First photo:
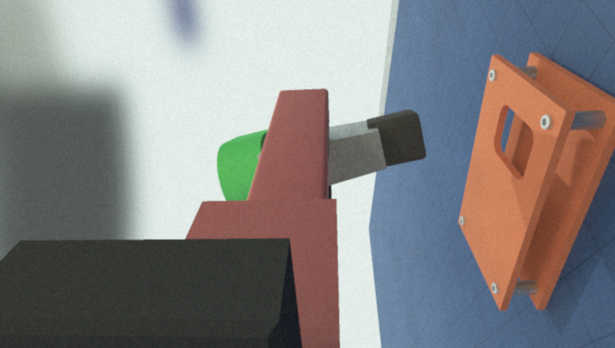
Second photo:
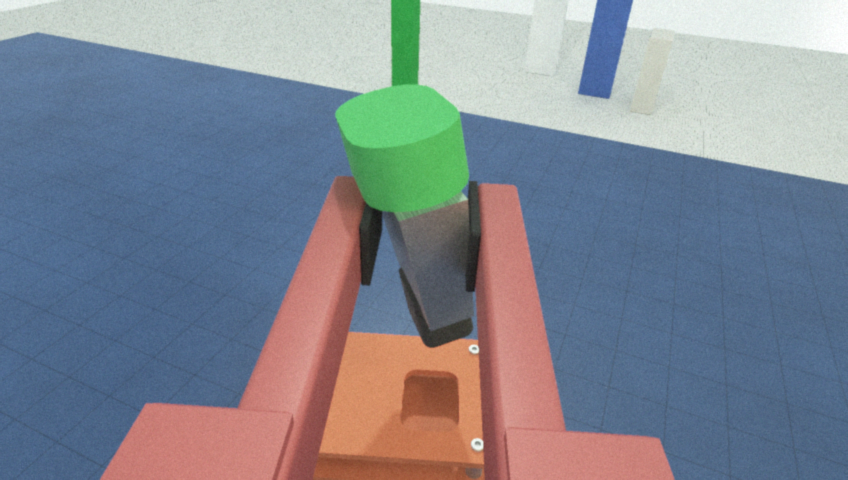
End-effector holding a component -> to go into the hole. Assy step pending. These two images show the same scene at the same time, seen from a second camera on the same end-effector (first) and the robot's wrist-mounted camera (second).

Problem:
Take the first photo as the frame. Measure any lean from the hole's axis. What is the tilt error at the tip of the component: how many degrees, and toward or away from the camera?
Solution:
7° toward the camera

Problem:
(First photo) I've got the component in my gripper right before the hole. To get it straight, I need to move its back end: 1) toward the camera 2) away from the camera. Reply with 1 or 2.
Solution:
1

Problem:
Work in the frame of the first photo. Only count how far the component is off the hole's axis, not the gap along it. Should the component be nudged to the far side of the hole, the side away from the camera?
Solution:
No

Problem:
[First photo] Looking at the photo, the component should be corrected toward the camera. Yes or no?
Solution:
Yes

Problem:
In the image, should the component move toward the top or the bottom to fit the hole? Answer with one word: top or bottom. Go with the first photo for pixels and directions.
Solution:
bottom

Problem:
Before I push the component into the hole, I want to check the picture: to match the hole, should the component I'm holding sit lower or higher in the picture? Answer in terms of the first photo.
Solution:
lower

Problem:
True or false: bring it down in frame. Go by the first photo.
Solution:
True

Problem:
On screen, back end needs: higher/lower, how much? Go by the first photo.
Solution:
Higher, 10°

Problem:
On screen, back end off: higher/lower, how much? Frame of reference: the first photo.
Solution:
Lower, 10°
